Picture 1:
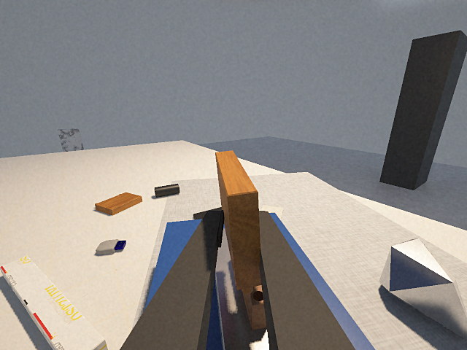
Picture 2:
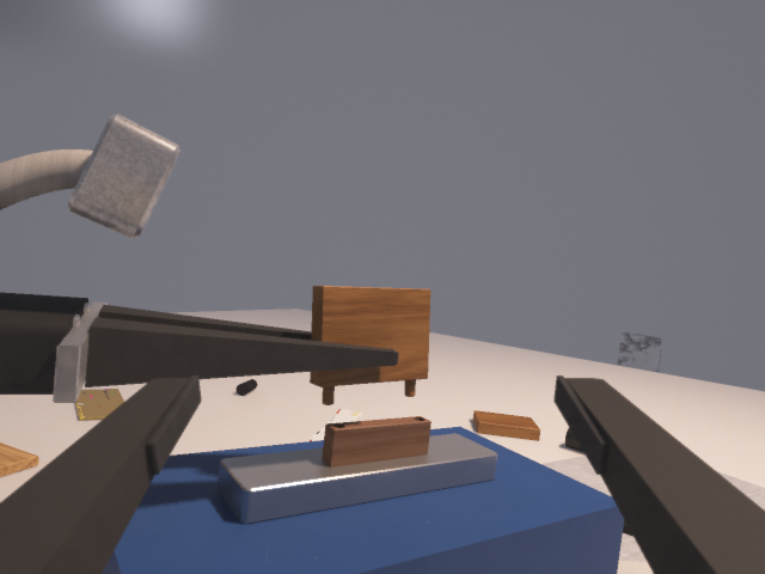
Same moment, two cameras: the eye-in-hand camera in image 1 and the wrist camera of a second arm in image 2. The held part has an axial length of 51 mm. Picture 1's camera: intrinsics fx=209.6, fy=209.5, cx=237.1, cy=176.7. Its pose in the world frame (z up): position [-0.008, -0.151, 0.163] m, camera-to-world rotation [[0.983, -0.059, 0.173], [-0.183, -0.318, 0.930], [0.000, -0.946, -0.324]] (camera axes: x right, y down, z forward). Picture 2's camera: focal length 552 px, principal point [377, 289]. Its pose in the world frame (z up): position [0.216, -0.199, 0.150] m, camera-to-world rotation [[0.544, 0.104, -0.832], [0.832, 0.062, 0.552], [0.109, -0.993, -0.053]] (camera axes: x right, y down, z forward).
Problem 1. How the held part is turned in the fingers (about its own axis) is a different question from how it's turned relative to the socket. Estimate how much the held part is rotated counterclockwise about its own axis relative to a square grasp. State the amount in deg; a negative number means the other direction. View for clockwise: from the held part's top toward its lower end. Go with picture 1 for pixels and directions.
+10
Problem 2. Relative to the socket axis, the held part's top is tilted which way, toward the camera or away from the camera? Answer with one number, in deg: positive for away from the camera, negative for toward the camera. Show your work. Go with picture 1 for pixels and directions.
Lower end at [238, 255]
50 mm back along its center line: [231, 169]
If it were straight, that would be at [239, 167]
The difference has a component of 1.7 px toward the camera
At about 0.62 px/mm, that's 1.7 / 0.62 = 2.7 mm
Its top leans asin(2.7 / 50) = 3° that way, so its lower end points away from the camera
Answer: -3
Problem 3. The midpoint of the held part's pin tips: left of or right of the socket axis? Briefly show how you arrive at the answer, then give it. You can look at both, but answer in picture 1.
Lower end at [238, 255], socket at [248, 263]
Gap along the axis ≈ 8.6 mm
Pushed straight in, it lands at [238, 268]
Its miss has a component of 9.3 px left
Scale that way ≈ 1.77 px/mm
Offset = 9.3 / 1.77 = 5.3 mm
Answer: Left
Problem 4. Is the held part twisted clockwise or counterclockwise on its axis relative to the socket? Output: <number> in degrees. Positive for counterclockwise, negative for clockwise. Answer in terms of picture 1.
-1
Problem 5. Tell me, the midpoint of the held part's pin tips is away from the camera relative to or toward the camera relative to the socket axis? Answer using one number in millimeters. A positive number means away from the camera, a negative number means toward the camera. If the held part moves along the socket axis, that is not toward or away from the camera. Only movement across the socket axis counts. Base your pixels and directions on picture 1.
-4.0
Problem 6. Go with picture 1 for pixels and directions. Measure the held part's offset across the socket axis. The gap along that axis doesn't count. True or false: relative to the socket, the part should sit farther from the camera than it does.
True
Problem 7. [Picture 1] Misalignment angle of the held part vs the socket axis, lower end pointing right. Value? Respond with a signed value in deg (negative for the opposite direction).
+4
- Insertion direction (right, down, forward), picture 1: [0.00, 0.95, 0.32]
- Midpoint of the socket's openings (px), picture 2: [380, 422]
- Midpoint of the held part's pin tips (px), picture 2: [370, 400]
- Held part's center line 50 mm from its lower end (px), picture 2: [374, 290]
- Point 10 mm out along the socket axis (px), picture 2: [383, 400]
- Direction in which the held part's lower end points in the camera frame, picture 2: [-0.03, 1.00, 0.00]
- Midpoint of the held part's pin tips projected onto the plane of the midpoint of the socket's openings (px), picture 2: [368, 418]
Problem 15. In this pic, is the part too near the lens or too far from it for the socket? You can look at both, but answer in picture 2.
Too far
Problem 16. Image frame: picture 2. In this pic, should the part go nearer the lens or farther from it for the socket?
Nearer
